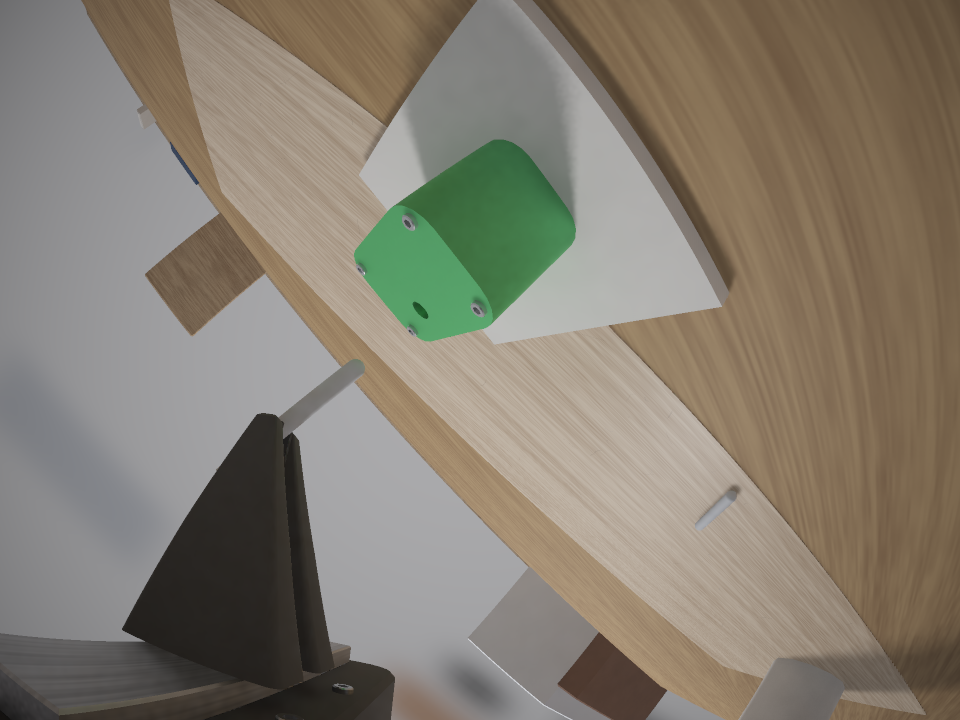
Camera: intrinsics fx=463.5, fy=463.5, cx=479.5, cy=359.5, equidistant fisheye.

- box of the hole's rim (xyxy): [412, 301, 428, 318]
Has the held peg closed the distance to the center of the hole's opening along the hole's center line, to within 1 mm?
no
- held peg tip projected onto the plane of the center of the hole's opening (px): (434, 297)
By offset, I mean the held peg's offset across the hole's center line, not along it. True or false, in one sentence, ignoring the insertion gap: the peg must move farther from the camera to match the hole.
True, it must move farther from the camera.
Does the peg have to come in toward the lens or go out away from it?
out
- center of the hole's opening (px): (420, 310)
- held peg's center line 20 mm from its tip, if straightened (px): (301, 421)
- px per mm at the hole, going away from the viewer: 1.3
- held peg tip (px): (362, 362)
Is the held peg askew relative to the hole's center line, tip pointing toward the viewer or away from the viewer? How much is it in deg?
toward, 3°
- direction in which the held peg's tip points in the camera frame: [0.72, -0.60, 0.35]
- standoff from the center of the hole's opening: 25 mm
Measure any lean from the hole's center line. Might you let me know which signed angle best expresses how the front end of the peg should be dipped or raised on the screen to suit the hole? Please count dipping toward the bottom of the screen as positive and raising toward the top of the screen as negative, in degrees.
-5°
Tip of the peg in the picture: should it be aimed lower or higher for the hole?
higher
